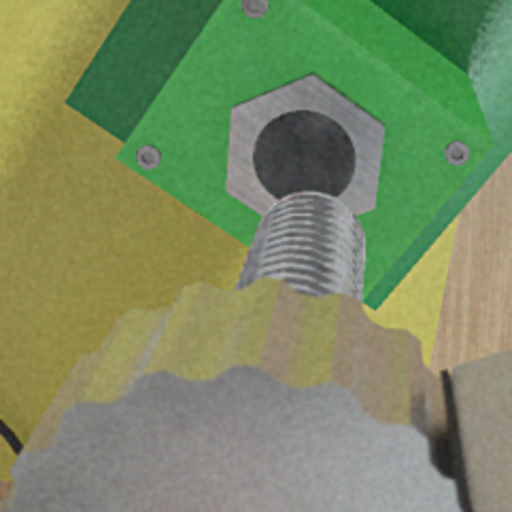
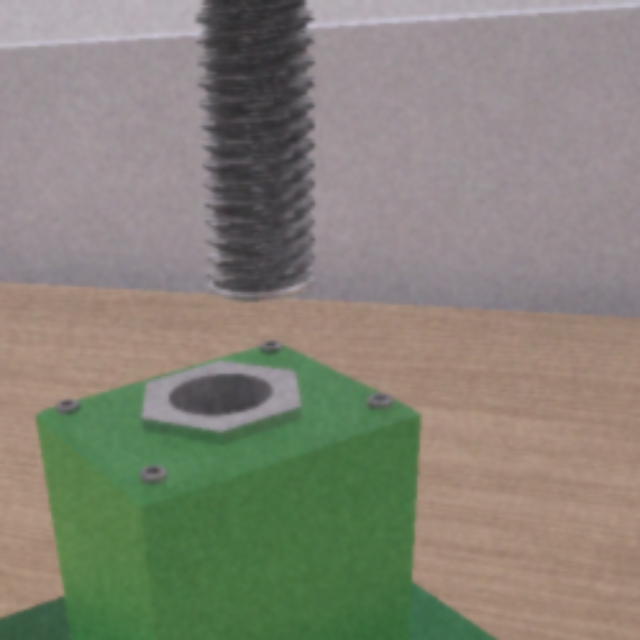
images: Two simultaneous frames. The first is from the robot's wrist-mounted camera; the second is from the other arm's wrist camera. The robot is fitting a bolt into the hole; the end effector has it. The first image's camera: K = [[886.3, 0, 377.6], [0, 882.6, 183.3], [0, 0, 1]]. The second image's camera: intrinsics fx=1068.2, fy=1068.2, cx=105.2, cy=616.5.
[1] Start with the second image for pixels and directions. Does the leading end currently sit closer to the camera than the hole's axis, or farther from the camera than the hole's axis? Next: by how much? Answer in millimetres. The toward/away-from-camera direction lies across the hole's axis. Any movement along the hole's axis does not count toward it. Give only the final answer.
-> 0.5 mm closer

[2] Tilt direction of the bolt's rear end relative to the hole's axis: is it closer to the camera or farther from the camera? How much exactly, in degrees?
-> 0.2° closer
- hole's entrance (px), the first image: (304, 159)
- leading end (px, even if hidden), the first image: (311, 240)
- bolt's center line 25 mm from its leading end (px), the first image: (297, 306)
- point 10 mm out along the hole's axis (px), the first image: (299, 176)
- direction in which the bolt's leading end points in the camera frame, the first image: [0.01, -0.35, 0.94]
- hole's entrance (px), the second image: (220, 393)
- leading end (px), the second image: (261, 285)
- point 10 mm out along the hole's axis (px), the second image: (217, 345)
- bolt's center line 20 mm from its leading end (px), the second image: (258, 171)
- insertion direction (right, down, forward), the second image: [0.11, 0.82, 0.56]
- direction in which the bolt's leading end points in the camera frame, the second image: [0.11, 0.82, 0.56]
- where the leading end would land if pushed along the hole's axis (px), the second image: (264, 391)
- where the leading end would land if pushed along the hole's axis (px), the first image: (319, 198)

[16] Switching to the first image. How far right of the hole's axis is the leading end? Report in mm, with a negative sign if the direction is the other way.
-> 4.8

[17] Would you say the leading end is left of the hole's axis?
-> no
